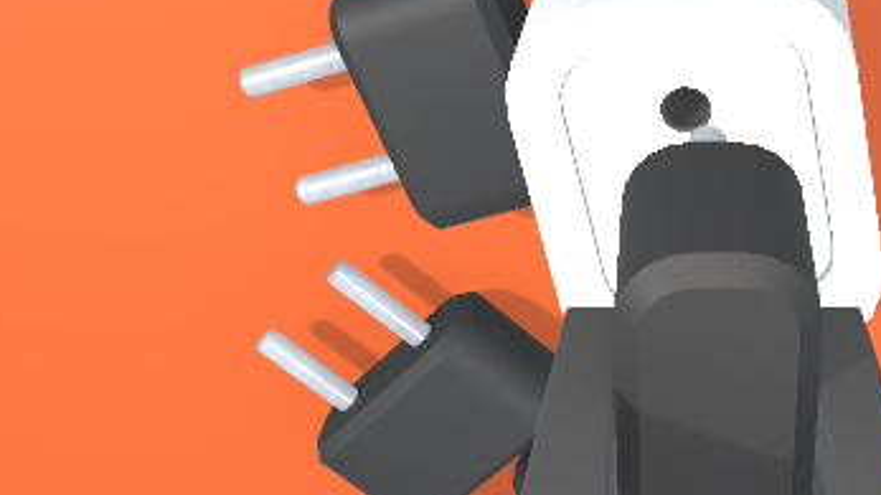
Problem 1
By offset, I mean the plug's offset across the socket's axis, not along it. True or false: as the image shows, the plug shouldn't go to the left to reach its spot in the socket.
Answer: False

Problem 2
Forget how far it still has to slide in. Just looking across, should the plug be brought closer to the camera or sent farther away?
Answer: farther away

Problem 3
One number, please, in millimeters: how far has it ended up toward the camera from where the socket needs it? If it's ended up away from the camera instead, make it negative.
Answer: +2.5 mm

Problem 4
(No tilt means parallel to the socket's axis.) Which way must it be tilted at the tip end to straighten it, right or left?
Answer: right

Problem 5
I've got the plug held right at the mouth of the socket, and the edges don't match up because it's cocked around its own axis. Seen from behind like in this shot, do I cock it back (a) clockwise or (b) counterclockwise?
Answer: b
